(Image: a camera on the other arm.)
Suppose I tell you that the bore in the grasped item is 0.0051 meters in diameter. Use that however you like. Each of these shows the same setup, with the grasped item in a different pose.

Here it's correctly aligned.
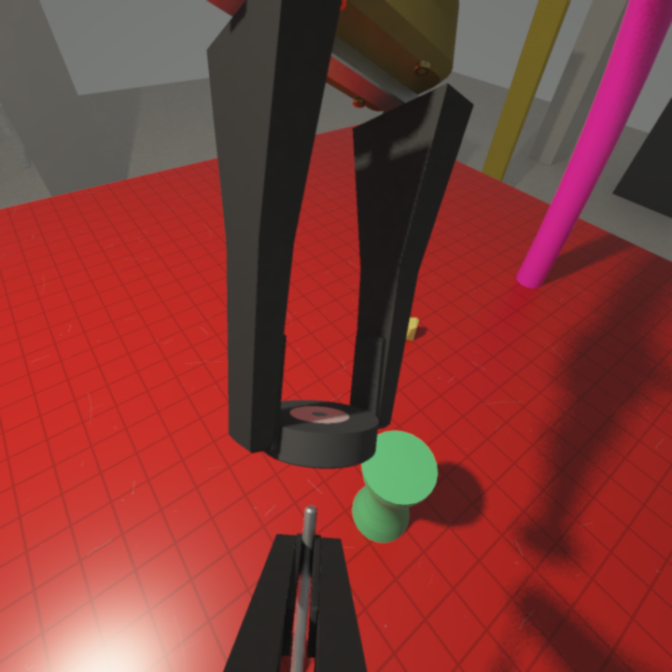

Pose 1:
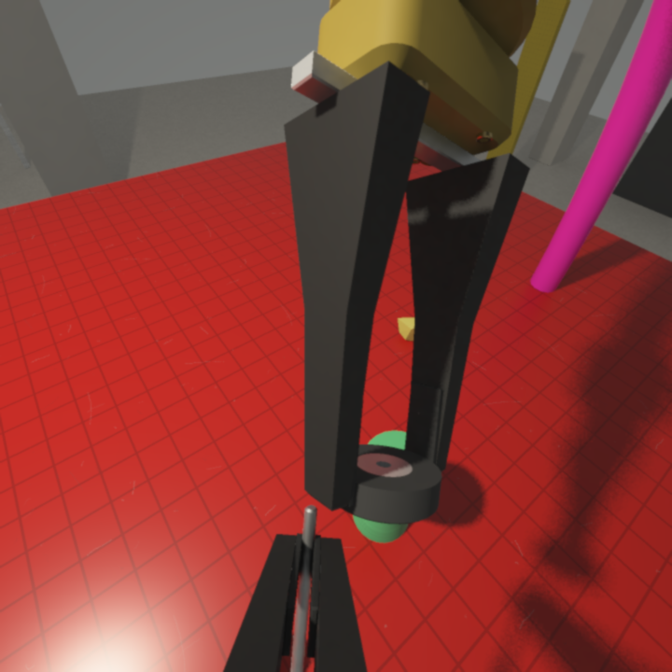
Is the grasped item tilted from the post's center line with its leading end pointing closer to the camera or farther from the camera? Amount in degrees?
0 degrees
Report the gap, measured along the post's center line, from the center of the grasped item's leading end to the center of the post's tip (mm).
4.2 mm

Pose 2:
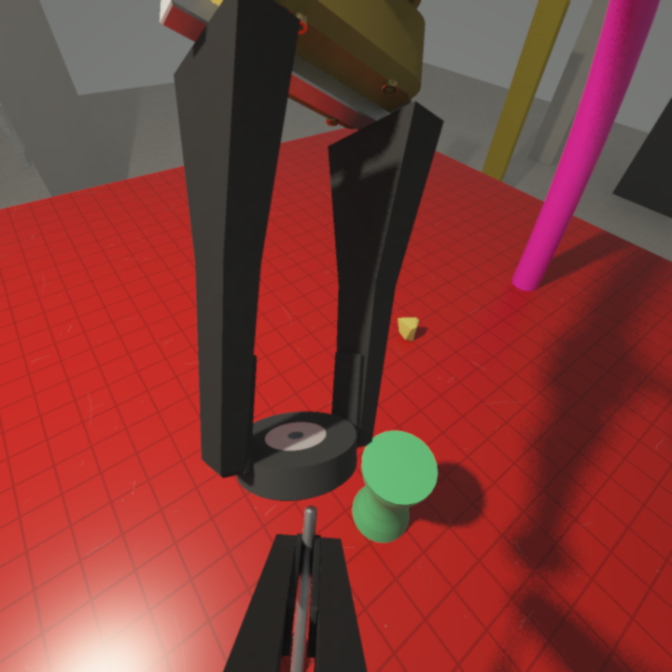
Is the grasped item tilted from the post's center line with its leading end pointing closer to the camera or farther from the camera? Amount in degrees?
farther, 8 degrees
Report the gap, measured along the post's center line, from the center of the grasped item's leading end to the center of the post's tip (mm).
14.4 mm

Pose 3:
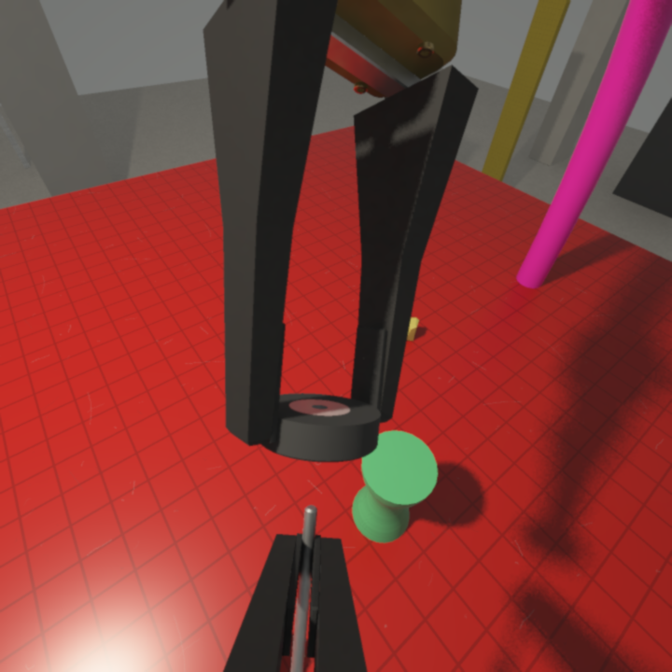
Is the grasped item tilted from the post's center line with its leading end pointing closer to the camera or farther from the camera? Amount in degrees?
0 degrees
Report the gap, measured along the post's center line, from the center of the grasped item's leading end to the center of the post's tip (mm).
23.8 mm

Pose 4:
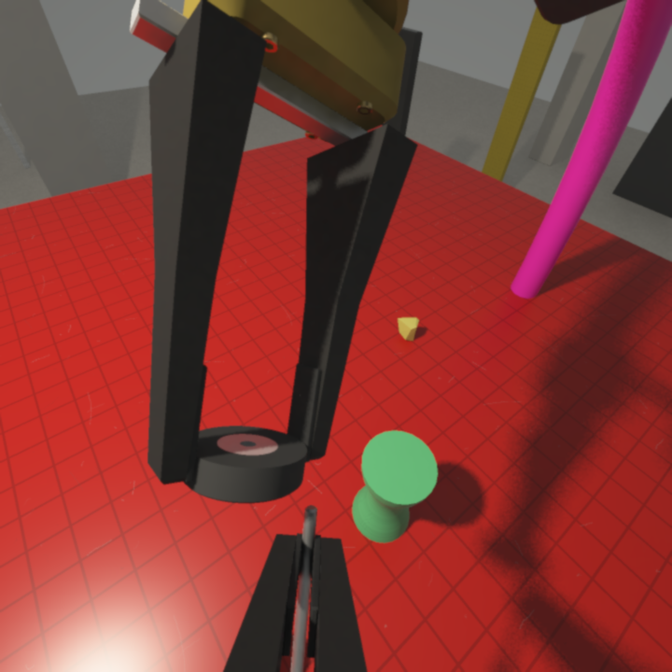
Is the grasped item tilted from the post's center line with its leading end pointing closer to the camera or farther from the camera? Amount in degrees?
closer, 1 degree
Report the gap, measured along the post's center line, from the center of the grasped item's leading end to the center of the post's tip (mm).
9.4 mm

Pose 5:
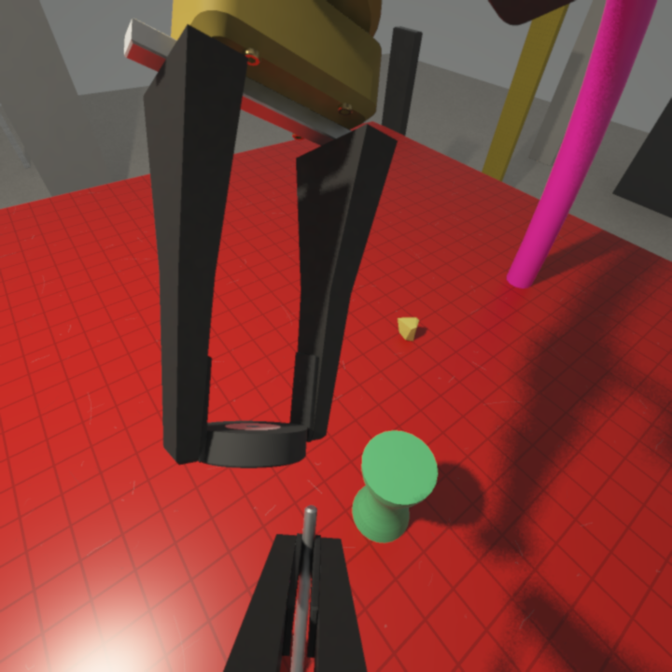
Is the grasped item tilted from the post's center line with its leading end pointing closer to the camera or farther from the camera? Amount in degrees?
closer, 11 degrees
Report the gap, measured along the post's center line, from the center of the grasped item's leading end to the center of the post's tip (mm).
11.5 mm

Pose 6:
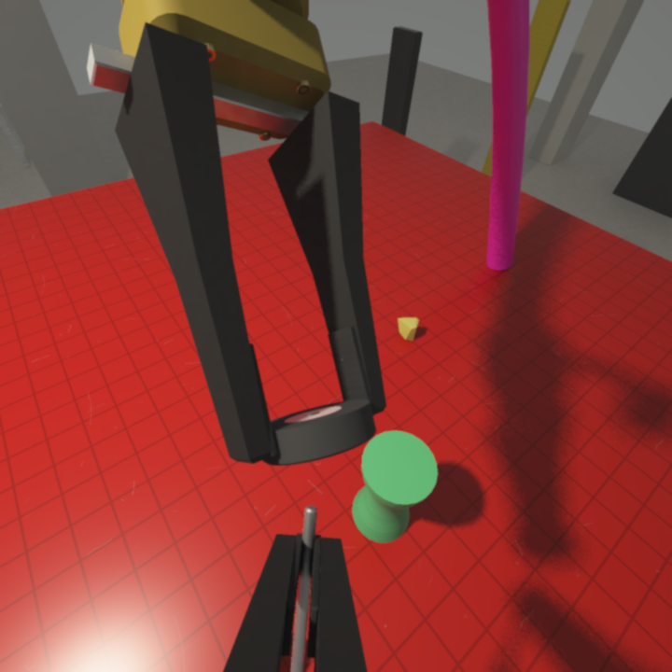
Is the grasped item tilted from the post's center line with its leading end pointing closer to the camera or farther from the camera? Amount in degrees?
closer, 7 degrees
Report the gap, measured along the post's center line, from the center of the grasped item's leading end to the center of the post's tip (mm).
20.5 mm

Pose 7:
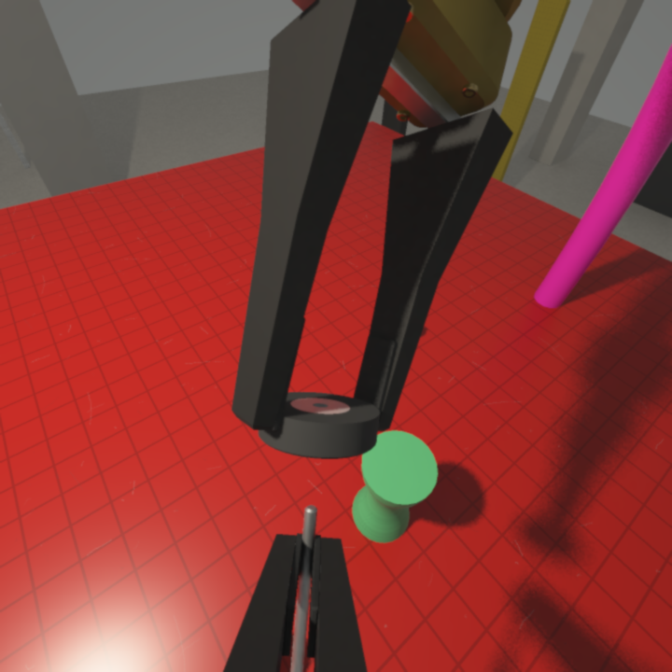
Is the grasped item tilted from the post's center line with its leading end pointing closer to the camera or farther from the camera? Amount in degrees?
0 degrees
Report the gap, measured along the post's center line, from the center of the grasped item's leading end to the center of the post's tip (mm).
23.5 mm
